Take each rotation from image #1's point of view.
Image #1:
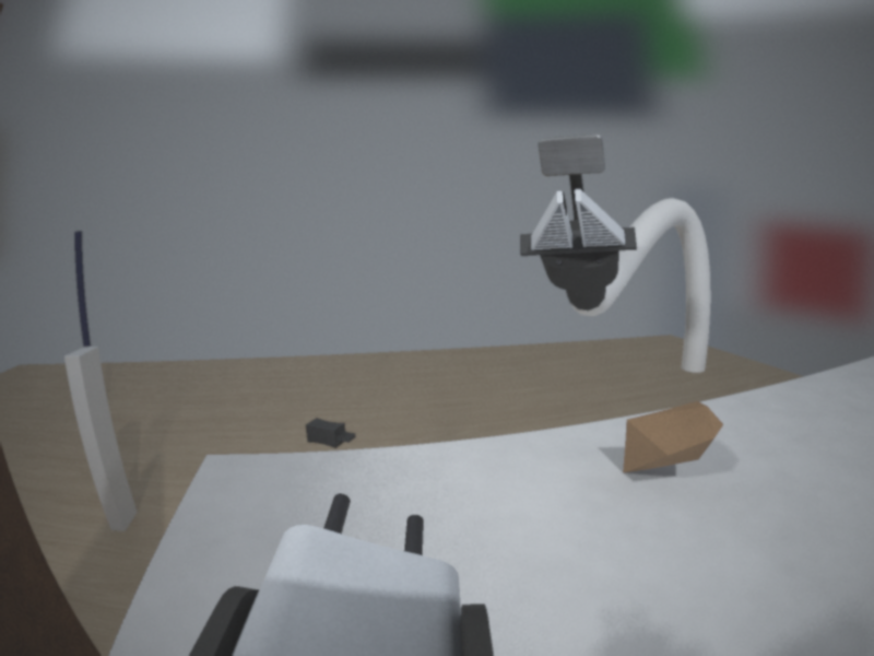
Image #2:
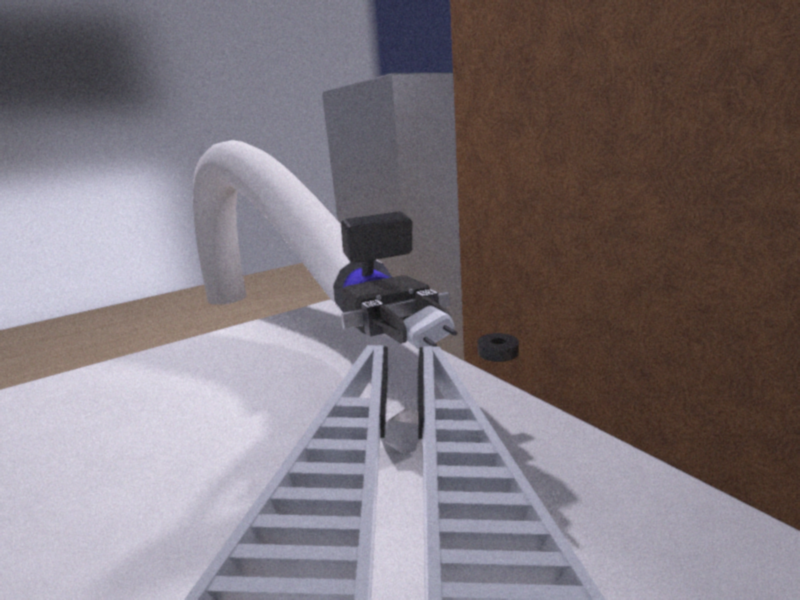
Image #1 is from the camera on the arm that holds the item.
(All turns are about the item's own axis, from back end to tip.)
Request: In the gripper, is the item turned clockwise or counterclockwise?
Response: clockwise

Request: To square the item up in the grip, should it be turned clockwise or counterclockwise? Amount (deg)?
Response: counterclockwise, 18°
